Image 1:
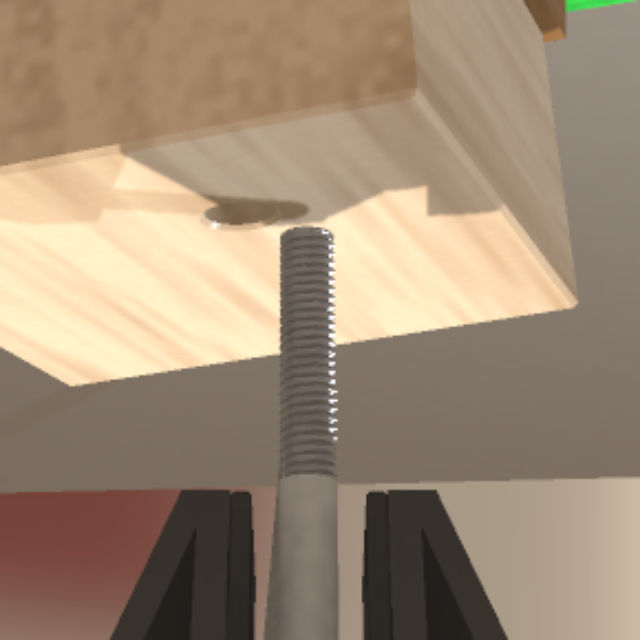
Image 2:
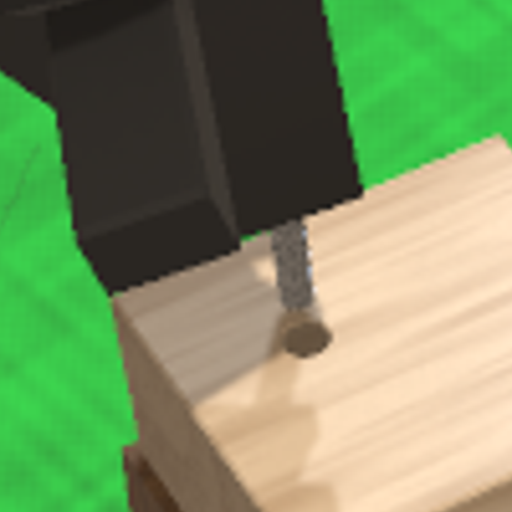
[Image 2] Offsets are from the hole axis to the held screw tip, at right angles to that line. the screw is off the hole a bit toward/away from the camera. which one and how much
away, 3 mm
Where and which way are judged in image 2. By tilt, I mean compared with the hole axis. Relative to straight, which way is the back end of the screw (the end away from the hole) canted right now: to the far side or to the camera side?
Camera side
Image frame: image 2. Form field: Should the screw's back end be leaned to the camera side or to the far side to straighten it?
The back end should be leaned 3° to the far side.
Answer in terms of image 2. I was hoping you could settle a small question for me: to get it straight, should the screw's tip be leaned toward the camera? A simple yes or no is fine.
Yes
